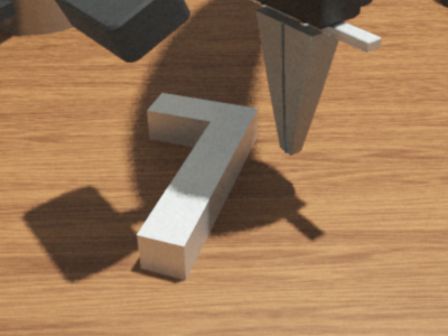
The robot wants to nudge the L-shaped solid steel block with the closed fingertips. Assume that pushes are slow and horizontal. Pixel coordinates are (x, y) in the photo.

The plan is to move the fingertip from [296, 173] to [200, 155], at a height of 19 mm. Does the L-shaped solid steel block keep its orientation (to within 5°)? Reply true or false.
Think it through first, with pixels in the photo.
In the photo, it goes mostly left.
The center of mass is at [201, 161]. Projected to the push's height, it's at [201, 154].
The push's line passes through the center of mass.
Pushing left, through the center of mass, slides it with almost no turn.
Answer: true
